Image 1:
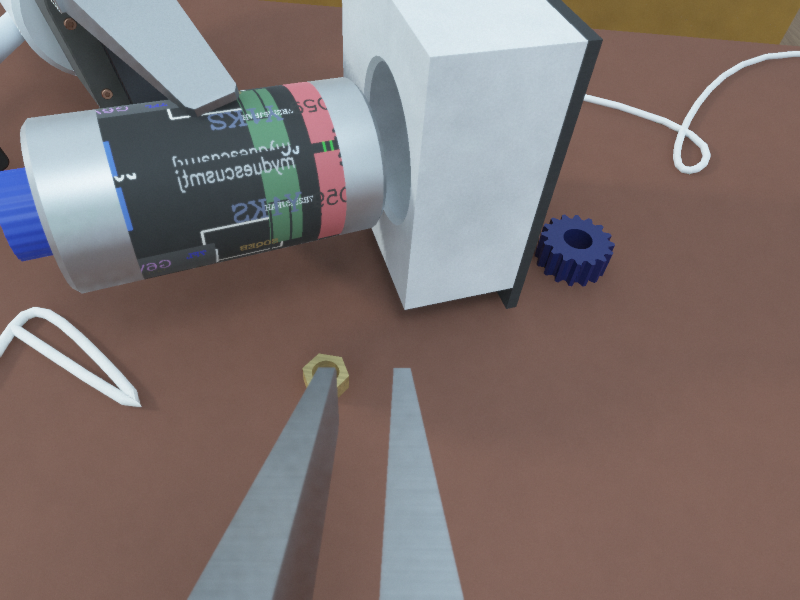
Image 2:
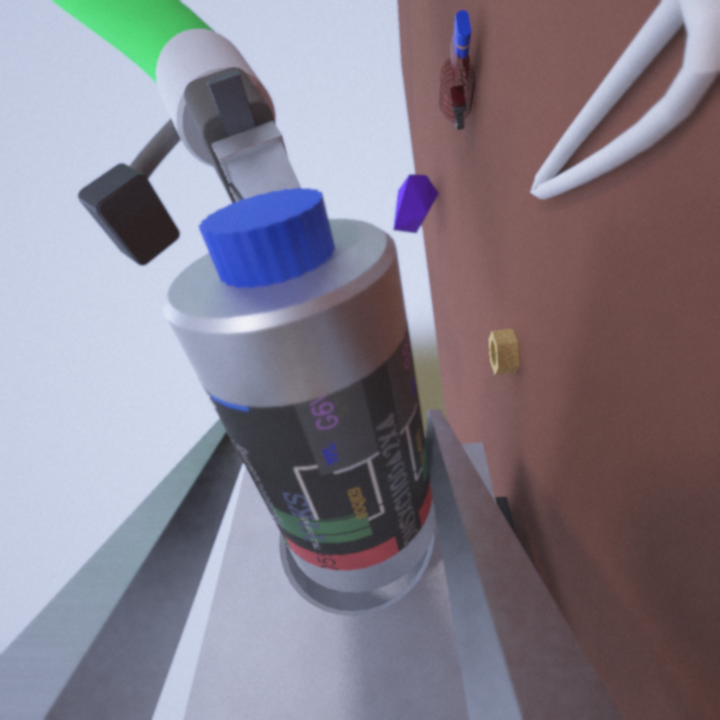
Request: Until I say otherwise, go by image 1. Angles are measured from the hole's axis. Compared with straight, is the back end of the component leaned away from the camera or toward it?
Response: Toward the camera

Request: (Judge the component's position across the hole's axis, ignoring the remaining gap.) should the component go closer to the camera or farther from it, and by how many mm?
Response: closer to the camera, 3.2 mm

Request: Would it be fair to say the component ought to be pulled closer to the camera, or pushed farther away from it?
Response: pulled

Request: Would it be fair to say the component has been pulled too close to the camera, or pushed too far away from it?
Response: pushed

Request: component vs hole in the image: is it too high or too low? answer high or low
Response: low

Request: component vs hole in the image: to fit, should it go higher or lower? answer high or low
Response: high

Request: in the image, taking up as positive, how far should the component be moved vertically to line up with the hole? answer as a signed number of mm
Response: +2.7 mm

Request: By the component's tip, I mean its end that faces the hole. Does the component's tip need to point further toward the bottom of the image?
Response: Yes
